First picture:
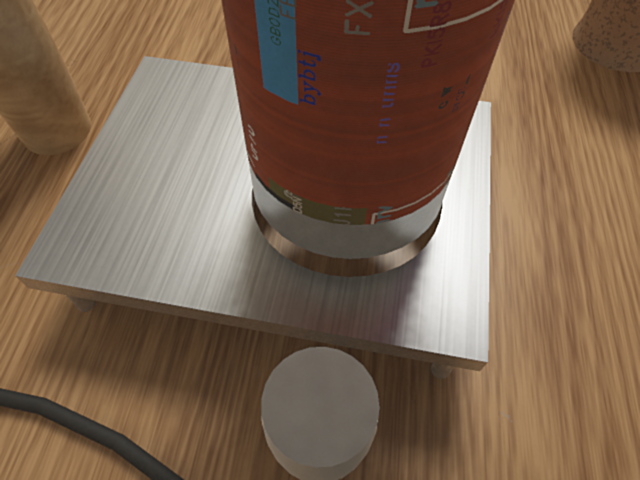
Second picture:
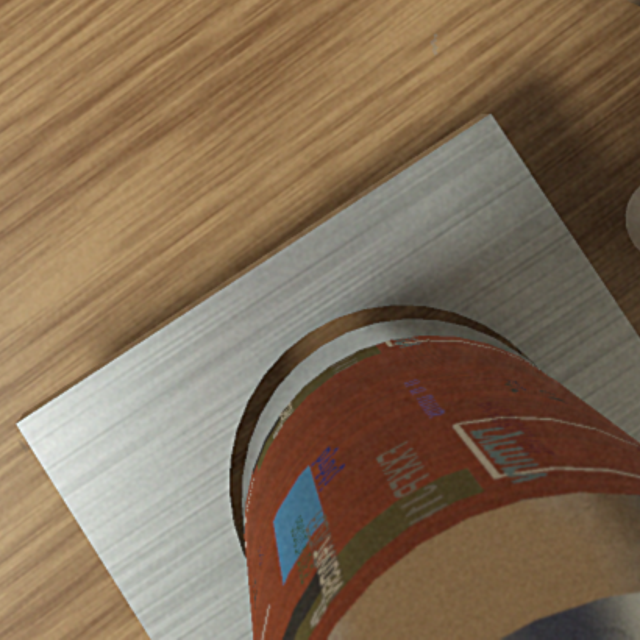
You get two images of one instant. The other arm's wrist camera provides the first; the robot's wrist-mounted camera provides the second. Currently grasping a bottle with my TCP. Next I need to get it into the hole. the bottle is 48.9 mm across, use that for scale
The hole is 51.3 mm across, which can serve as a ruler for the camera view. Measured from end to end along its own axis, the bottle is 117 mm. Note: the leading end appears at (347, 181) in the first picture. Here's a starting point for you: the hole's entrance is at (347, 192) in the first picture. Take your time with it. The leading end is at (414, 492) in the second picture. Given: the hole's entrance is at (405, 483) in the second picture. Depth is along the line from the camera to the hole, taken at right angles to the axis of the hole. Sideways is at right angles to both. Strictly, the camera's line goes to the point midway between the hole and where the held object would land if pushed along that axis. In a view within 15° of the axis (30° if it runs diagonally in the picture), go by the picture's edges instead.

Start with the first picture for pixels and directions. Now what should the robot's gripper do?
It's lined up and straight, so push it straight in.
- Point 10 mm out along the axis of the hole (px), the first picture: (349, 168)
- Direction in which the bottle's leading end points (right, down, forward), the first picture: [-0.01, 0.54, 0.84]
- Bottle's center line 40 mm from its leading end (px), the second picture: (475, 601)
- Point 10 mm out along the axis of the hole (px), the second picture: (416, 504)
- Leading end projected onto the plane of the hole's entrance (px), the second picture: (408, 480)
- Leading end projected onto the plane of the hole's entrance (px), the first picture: (346, 194)
